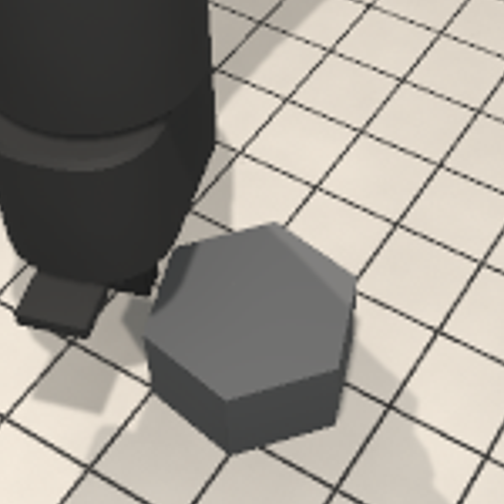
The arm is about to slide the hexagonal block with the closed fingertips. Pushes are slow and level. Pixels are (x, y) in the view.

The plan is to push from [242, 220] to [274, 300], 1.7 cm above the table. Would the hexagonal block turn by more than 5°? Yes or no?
Yes
